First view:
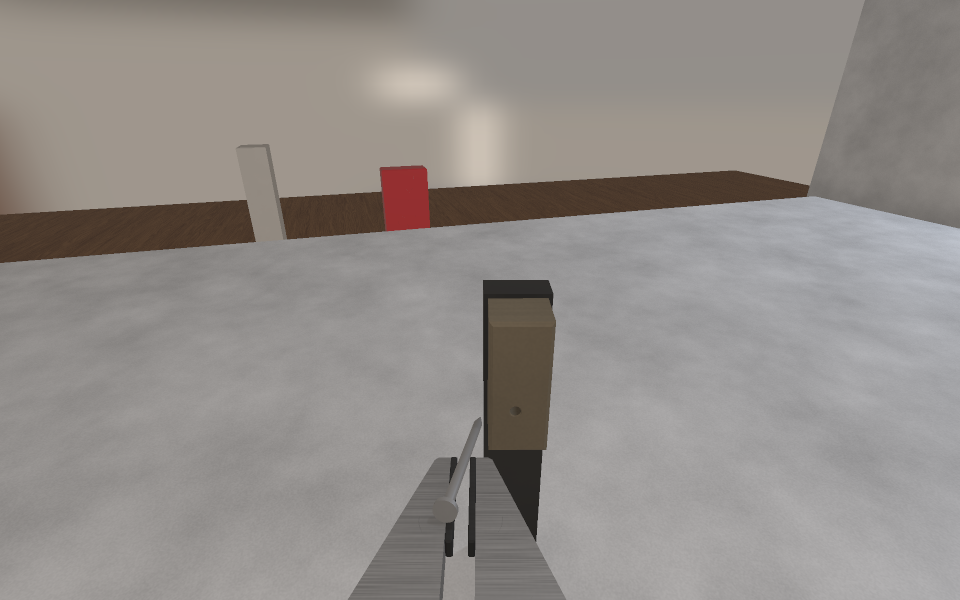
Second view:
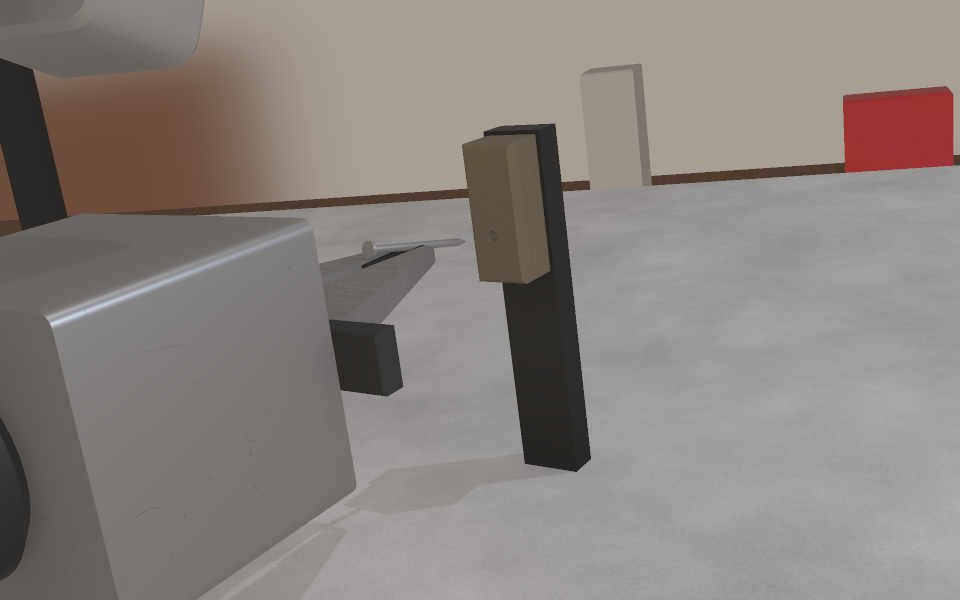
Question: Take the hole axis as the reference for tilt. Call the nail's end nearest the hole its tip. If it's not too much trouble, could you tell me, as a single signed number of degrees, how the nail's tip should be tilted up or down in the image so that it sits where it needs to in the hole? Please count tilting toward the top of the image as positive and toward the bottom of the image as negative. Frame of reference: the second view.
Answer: +14°
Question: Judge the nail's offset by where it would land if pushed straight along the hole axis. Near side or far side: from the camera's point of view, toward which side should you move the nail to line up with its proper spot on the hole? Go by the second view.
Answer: Near side
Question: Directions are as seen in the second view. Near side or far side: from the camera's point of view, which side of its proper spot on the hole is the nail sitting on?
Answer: Far side
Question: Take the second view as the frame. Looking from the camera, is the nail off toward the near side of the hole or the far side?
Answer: Far side
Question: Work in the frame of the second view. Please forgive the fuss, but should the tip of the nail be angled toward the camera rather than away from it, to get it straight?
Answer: No
